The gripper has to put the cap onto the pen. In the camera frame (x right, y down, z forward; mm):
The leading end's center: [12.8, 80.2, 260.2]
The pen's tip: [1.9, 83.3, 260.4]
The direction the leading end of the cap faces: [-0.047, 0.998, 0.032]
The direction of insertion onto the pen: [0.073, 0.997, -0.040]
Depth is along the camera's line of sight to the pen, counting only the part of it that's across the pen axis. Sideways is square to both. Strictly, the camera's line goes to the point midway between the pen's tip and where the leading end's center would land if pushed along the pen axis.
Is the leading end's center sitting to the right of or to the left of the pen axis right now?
Right
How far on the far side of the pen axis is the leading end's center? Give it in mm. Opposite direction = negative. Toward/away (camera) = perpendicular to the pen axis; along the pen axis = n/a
0
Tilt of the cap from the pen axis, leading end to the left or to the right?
Left
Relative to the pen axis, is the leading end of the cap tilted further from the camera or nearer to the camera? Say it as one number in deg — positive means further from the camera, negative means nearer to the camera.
4
